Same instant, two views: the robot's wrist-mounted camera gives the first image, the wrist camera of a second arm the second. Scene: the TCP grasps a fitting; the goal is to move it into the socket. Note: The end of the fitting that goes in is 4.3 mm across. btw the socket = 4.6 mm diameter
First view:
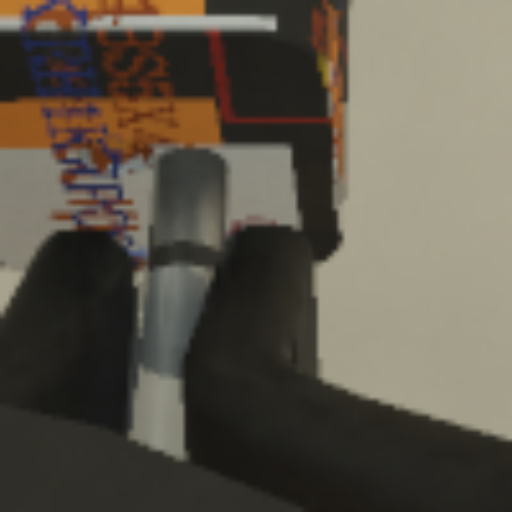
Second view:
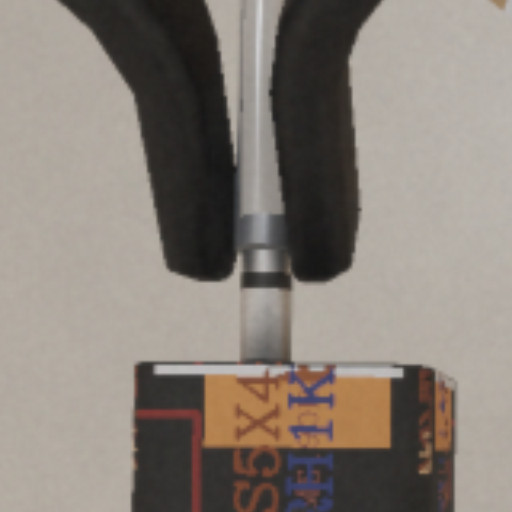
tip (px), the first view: (192, 164)
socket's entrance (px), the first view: (117, 155)
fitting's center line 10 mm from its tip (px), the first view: (181, 323)
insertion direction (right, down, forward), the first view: [-0.02, -0.80, 0.60]
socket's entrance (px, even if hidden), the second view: (317, 371)
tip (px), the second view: (265, 362)
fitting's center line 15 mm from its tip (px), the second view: (268, 185)
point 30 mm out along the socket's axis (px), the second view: (323, 20)
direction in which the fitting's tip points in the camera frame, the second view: [-0.01, 1.00, -0.02]
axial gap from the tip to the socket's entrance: 1 mm
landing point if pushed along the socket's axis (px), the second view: (265, 370)
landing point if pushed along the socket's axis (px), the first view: (192, 152)
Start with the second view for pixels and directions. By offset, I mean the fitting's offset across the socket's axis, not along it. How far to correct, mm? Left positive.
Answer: -4 mm
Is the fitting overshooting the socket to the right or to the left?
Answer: left
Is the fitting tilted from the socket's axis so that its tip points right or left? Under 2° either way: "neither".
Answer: neither
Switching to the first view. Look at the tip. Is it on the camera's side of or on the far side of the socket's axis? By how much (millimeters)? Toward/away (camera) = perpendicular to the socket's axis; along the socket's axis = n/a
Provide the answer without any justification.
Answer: 1 mm to the camera's side
